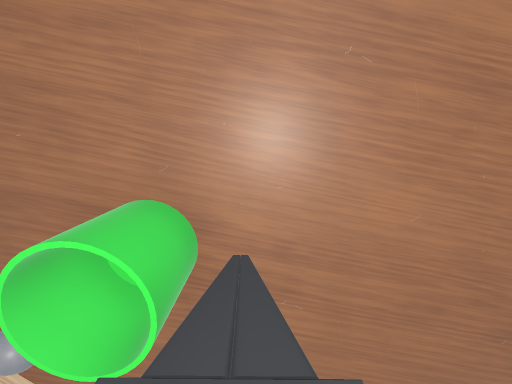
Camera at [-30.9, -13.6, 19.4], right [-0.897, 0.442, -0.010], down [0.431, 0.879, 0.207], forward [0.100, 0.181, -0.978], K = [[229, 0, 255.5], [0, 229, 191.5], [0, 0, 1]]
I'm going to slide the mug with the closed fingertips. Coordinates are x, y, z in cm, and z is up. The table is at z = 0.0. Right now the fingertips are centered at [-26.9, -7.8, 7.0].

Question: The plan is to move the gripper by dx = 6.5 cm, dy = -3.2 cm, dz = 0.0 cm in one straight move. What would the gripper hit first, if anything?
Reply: The mug
